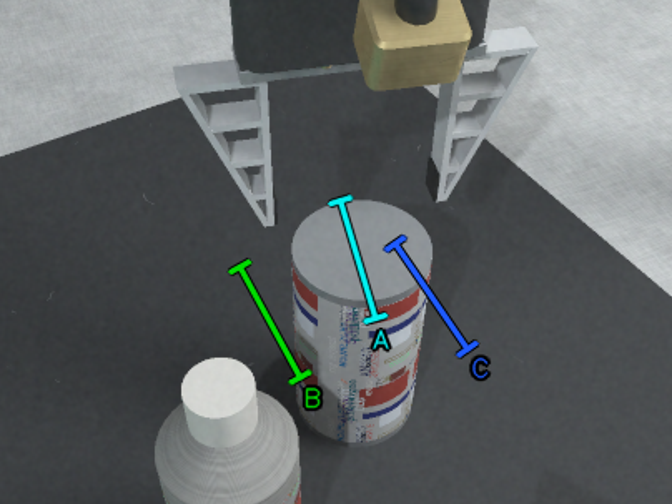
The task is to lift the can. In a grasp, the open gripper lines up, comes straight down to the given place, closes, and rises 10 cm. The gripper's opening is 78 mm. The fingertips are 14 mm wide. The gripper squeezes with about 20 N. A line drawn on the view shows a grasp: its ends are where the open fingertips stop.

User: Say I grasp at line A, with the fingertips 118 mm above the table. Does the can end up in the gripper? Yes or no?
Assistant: Yes
